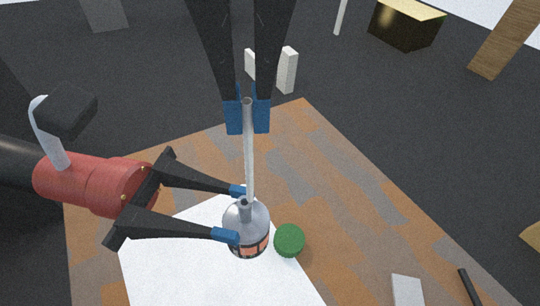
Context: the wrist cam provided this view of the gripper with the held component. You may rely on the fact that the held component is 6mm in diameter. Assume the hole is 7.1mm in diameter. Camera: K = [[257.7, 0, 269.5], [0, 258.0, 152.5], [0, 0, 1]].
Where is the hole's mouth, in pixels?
x=244, y=201

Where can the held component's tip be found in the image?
x=250, y=199

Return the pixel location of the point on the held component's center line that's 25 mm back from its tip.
x=249, y=184

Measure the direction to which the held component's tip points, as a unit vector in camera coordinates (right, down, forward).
[-0.04, 0.60, 0.80]

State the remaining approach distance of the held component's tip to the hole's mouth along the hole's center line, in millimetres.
4.0 mm

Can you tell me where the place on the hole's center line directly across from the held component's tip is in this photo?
x=244, y=199

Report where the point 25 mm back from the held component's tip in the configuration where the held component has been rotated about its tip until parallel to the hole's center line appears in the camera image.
x=249, y=184

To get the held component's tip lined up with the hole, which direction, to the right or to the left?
left

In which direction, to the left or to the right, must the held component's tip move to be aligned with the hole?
left

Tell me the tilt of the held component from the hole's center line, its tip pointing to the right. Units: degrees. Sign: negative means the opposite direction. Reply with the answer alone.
0

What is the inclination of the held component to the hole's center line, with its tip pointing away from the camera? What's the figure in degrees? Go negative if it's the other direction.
1

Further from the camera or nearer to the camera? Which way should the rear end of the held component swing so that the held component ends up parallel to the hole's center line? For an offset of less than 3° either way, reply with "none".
none

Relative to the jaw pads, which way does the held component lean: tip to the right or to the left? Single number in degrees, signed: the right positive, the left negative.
-1
